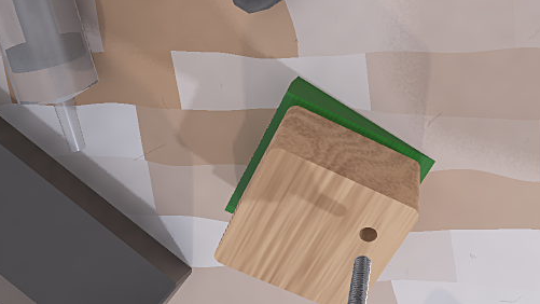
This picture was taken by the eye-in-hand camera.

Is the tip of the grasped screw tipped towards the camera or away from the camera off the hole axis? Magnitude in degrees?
0 deg
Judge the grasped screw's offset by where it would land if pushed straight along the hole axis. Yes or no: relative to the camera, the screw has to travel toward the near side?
No
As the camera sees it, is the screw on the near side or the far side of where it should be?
the near side
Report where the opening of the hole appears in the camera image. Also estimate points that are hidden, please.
x=368, y=234
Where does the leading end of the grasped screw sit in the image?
x=362, y=261
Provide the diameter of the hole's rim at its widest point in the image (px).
18
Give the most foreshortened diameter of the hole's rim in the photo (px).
14
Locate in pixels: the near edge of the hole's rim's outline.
x=369, y=227
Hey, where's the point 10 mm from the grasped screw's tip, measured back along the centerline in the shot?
x=357, y=297
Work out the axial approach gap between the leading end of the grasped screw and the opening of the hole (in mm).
12
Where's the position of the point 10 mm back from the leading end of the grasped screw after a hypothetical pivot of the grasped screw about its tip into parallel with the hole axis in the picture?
x=357, y=297
